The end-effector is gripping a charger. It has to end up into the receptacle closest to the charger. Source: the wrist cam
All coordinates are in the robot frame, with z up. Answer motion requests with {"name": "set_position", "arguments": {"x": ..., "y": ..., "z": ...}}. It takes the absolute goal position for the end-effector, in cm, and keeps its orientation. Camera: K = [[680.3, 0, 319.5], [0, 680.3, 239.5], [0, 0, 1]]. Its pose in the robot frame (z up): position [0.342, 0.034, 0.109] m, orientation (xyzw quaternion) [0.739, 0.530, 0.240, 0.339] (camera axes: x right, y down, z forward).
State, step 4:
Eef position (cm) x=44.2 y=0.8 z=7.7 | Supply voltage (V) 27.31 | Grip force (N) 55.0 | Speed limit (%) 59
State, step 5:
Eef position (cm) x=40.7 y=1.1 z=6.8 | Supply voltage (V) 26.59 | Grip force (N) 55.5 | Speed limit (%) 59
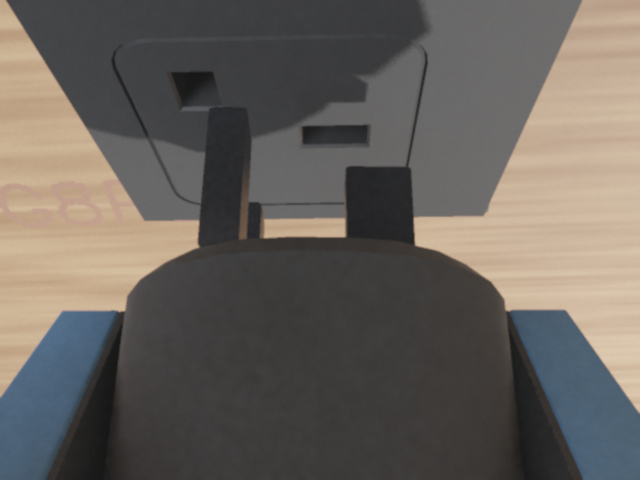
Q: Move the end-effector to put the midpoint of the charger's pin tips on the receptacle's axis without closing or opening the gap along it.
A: {"name": "set_position", "arguments": {"x": 41.1, "y": 0.4, "z": 6.6}}

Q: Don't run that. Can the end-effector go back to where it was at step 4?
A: {"name": "set_position", "arguments": {"x": 44.2, "y": 0.8, "z": 7.7}}
